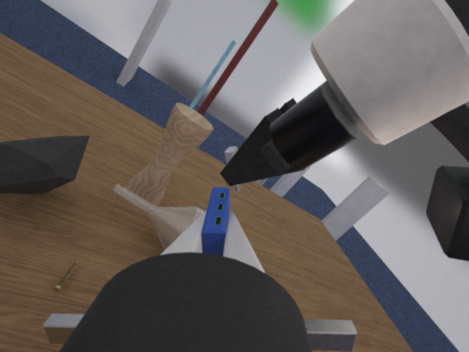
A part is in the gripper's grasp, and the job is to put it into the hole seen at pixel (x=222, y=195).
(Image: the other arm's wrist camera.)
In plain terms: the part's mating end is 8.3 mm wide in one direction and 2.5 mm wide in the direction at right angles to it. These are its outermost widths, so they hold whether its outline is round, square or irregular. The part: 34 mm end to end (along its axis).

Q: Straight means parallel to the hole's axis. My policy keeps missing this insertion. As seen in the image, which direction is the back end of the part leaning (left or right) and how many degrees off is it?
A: Left, 10.2 degrees

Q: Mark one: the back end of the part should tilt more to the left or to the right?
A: right

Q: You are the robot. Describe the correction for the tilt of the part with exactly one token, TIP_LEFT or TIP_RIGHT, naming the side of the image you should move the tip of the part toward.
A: TIP_LEFT

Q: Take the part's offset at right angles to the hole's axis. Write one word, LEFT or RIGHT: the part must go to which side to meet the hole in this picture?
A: LEFT

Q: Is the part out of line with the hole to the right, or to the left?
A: right

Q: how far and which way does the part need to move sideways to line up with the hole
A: 13 mm left

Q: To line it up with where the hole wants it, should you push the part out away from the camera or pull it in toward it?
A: Pull in

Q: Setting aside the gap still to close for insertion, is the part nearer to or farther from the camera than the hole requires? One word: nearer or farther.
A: farther

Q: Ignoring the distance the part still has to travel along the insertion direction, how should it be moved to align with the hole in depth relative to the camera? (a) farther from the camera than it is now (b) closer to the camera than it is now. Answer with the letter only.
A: b
